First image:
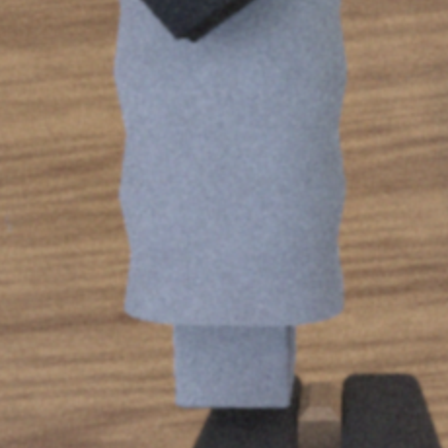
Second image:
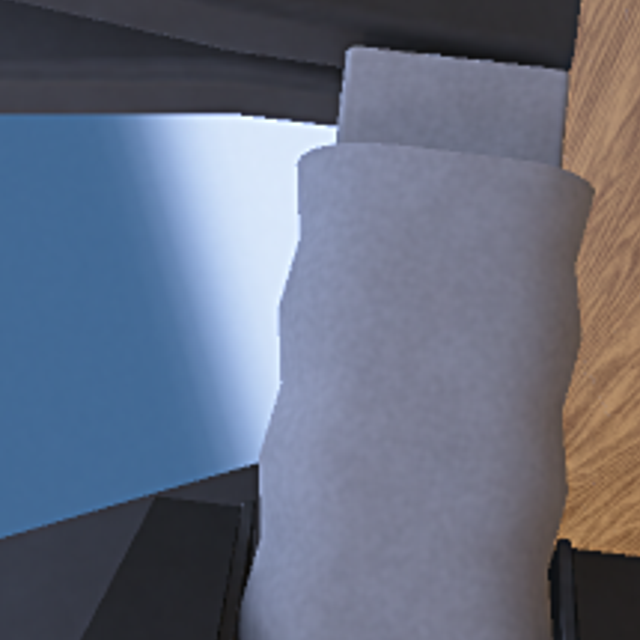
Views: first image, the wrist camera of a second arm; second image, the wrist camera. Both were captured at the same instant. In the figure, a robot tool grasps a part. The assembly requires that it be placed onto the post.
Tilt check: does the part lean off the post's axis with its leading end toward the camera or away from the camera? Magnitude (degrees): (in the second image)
0°
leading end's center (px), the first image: [239, 381]
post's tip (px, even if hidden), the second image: [450, 106]
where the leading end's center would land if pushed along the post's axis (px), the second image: [453, 66]
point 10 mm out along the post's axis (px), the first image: [321, 306]
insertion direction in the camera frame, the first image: [-0.02, 0.95, 0.31]
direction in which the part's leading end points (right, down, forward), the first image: [-0.02, 0.95, 0.31]
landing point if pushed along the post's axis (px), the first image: [239, 395]
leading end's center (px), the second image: [451, 84]

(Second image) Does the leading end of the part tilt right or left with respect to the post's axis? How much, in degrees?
0°

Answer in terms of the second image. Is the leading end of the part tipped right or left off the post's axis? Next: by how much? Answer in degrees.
0°
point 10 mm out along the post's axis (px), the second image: [438, 212]

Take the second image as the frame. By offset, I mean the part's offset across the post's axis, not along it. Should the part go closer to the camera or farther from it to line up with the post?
Farther
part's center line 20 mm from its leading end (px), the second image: [426, 319]
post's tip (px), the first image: [320, 394]
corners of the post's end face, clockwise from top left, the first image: [311, 381], [331, 382], [330, 407], [309, 407]
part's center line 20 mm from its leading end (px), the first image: [237, 198]

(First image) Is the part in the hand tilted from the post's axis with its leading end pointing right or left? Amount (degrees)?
0°
